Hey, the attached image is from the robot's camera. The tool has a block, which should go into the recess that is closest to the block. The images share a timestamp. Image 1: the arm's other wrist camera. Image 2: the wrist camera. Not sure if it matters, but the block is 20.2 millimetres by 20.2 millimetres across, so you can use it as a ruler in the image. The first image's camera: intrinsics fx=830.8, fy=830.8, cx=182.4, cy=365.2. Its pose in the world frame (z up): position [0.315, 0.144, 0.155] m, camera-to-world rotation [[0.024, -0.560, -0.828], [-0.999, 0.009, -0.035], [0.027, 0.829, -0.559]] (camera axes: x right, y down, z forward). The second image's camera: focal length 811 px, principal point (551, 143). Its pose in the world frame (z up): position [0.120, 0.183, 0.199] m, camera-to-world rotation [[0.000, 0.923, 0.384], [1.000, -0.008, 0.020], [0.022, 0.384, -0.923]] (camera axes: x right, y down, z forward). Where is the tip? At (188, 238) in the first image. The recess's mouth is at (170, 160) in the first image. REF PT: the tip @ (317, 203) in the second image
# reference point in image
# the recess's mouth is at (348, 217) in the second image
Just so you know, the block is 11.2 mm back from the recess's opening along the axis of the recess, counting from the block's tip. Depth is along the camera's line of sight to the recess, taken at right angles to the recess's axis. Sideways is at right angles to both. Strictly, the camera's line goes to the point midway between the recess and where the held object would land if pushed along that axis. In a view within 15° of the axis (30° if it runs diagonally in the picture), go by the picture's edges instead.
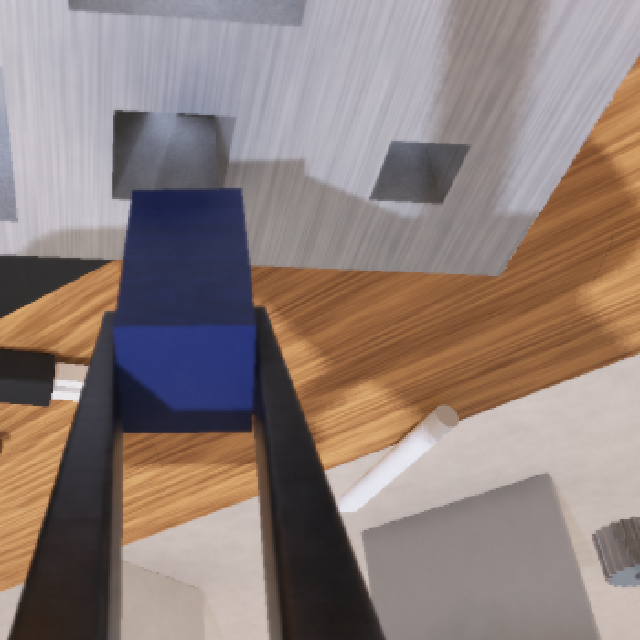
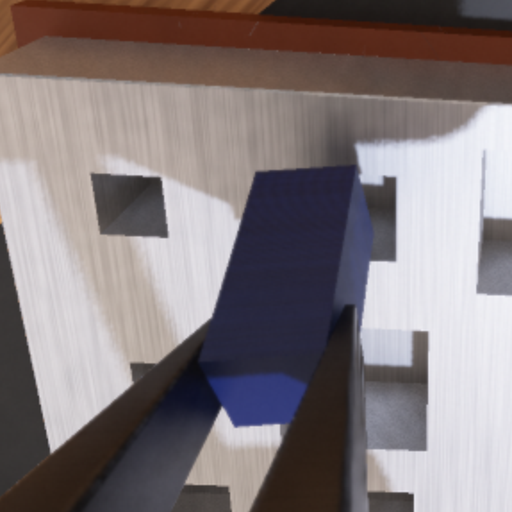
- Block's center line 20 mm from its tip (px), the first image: (187, 294)
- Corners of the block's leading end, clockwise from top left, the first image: (132, 190), (242, 188), (239, 282), (138, 284)
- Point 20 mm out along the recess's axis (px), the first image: (172, 238)
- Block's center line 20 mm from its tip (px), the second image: (301, 278)
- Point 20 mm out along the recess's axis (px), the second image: (327, 263)
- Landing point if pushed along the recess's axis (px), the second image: (329, 180)
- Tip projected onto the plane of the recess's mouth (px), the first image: (186, 196)

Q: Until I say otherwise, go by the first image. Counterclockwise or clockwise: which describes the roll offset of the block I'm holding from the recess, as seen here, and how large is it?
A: Counterclockwise, 7°.

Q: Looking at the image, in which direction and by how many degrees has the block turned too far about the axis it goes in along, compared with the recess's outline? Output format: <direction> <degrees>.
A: counterclockwise 7

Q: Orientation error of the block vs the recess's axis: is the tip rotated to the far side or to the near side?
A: Far side

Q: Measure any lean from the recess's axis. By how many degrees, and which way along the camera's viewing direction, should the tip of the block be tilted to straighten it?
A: 19° toward the camera

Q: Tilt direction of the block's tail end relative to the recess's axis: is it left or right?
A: Left

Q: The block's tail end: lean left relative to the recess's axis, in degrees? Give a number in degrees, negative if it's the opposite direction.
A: 2

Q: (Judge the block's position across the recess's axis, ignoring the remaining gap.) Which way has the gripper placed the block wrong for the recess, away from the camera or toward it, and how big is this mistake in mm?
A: Away from the camera, 9.5 mm.

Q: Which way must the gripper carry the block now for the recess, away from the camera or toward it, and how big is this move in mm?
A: Toward the camera, 9.5 mm.
